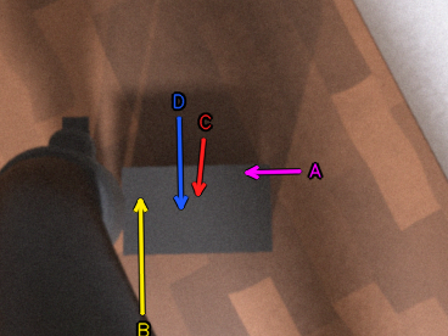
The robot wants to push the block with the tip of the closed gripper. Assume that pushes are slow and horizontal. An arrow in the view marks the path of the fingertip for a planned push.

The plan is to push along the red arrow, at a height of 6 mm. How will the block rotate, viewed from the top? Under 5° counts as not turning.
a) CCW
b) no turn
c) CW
b
